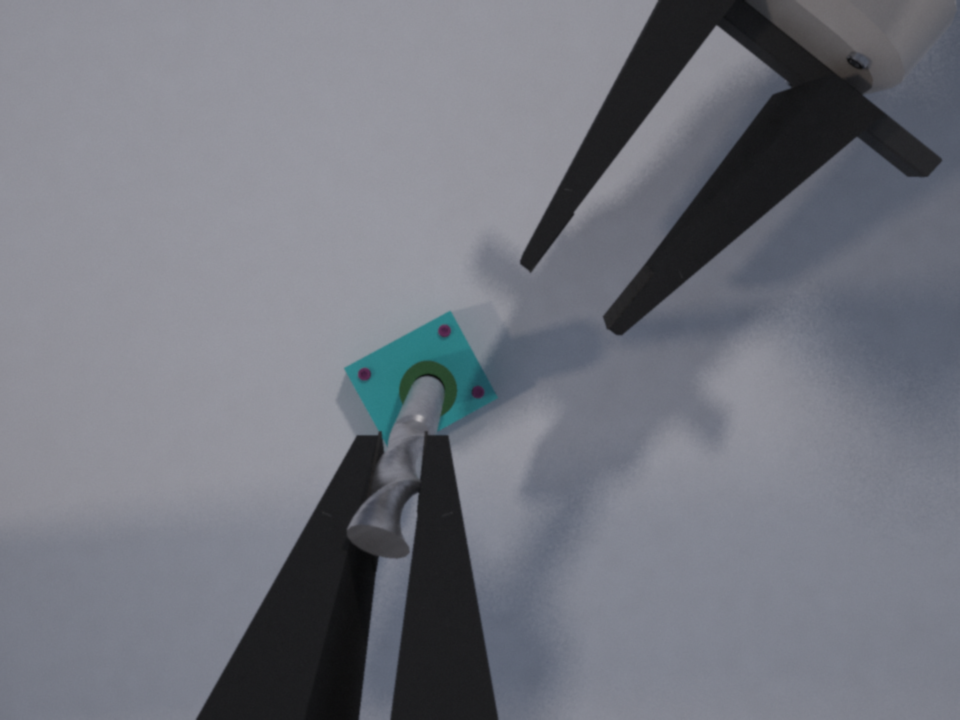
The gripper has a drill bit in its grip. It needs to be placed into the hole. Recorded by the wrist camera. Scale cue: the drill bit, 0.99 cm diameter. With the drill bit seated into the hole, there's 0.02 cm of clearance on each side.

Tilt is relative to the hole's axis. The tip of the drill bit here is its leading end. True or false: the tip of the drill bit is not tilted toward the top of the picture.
False
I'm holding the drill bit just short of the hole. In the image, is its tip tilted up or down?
Up
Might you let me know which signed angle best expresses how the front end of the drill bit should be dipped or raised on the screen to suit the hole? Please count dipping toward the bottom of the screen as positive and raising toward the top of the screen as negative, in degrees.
+10°
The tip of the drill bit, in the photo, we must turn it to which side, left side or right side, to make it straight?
left
